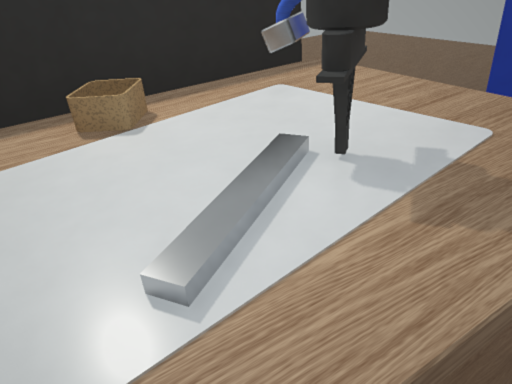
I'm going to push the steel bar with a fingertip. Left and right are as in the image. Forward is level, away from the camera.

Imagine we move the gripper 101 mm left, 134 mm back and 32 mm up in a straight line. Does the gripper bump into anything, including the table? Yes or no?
No
